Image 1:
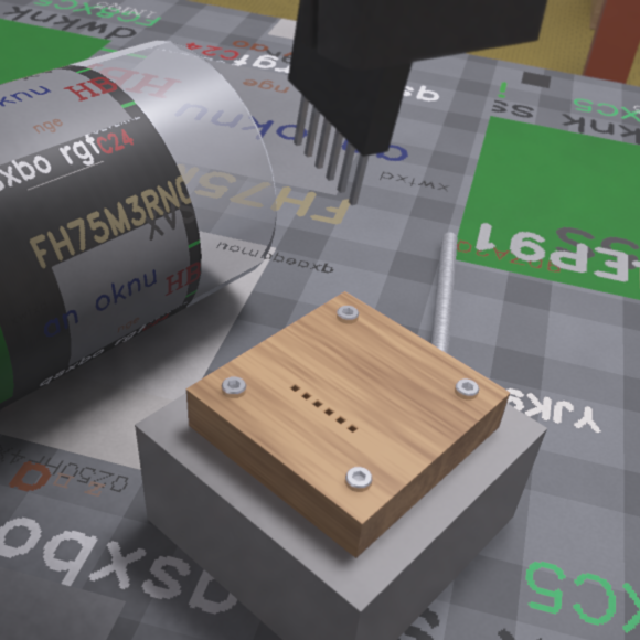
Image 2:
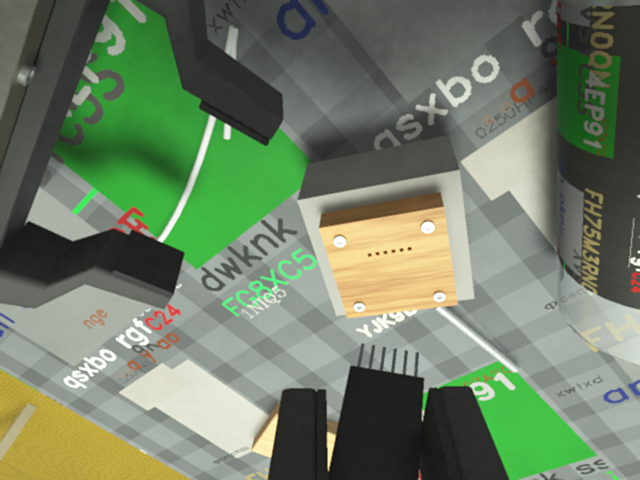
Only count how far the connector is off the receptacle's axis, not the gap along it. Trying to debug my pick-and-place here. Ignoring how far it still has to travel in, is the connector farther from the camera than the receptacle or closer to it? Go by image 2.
Closer

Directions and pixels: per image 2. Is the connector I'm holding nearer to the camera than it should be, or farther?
It's nearer than it should be.

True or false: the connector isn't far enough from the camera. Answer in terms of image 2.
True

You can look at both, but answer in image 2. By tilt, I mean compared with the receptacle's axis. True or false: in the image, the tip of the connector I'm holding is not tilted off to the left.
True

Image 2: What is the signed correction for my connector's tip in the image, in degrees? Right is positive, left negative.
-7°

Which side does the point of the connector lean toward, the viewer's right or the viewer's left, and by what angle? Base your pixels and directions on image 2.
The viewer's right, 7°

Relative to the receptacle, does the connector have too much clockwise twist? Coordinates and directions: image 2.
Yes.

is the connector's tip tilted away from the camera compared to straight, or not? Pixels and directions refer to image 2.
no

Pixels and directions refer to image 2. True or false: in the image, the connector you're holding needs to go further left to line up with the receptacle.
False
